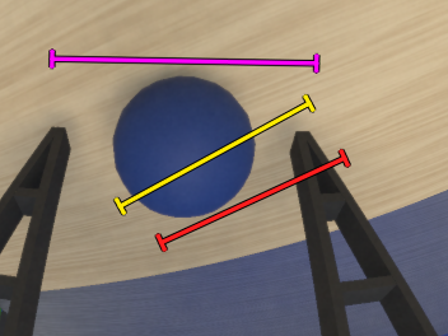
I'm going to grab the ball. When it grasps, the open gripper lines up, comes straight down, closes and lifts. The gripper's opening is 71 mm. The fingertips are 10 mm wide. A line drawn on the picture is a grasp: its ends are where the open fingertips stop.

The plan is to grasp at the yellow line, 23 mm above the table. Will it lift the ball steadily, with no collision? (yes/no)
yes
